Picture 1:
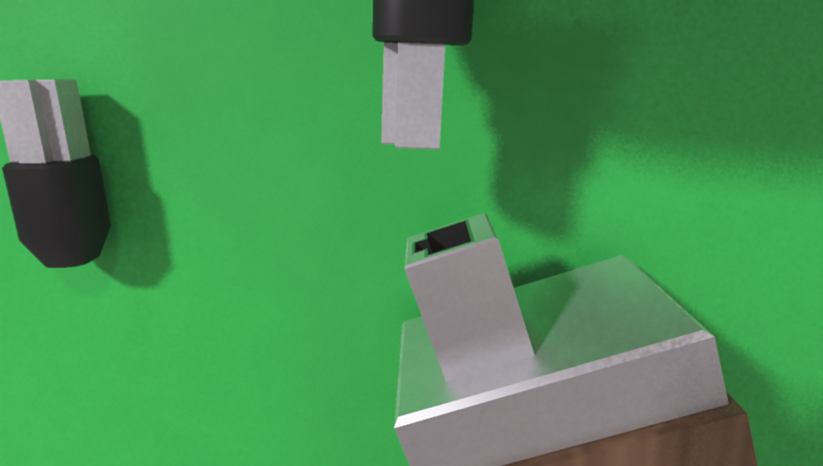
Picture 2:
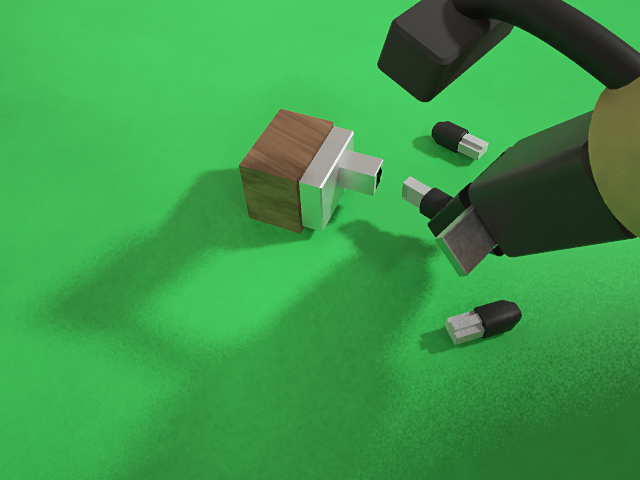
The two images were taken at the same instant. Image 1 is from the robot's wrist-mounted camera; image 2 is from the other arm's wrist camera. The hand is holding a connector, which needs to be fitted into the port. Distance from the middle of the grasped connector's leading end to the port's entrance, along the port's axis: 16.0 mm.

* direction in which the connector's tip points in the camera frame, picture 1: [-0.04, 0.95, 0.30]
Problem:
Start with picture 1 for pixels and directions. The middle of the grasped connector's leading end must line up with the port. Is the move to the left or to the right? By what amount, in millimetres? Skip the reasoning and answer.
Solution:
0 mm
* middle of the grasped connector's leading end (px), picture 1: [417, 143]
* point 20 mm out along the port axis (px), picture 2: [412, 187]
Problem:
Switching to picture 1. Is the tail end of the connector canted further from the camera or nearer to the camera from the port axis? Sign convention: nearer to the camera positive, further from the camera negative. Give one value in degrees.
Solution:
2
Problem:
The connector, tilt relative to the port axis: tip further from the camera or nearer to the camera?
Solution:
further
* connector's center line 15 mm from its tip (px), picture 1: [421, 42]
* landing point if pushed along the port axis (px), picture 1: [448, 235]
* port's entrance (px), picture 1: [447, 237]
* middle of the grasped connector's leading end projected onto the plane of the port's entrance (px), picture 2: [378, 179]
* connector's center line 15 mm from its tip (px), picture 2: [427, 199]
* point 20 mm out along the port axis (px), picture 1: [407, 119]
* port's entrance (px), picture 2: [378, 177]
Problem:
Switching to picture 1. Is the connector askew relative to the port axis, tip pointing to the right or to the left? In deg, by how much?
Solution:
left, 21°
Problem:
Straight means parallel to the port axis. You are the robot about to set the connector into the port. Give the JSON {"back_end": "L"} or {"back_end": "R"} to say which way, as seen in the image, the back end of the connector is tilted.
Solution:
{"back_end": "R"}
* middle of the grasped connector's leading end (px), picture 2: [405, 186]
